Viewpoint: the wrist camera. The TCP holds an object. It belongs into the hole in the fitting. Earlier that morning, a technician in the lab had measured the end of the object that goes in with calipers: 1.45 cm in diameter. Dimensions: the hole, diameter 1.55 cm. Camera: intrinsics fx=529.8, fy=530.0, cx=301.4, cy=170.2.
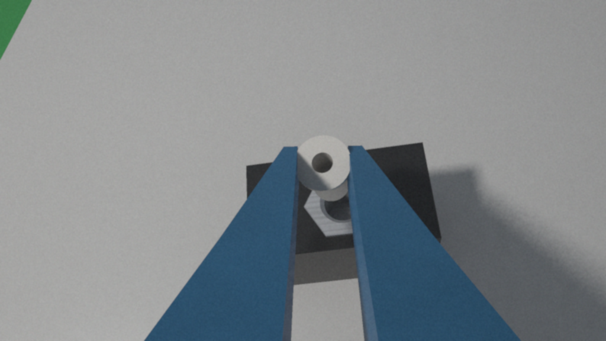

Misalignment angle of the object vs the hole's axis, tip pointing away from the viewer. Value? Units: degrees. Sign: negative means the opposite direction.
10
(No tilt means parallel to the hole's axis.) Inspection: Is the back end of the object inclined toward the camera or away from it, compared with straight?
The back end is inclined 10° toward the camera.
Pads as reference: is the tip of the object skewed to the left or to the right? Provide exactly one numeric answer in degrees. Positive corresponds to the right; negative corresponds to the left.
8
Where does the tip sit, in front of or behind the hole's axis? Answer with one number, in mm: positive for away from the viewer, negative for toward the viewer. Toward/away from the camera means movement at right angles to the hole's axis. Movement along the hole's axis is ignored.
2.1
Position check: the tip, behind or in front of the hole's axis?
Behind
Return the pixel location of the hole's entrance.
(342, 201)
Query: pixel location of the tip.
(331, 182)
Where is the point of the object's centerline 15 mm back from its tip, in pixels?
(326, 172)
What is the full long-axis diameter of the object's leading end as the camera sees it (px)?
37
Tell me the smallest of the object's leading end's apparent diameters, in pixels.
36
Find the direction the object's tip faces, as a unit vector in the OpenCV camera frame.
[0.16, 0.27, 0.95]
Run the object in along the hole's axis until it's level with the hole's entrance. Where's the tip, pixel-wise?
(335, 198)
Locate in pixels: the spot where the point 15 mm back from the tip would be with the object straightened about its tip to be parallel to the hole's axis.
(327, 165)
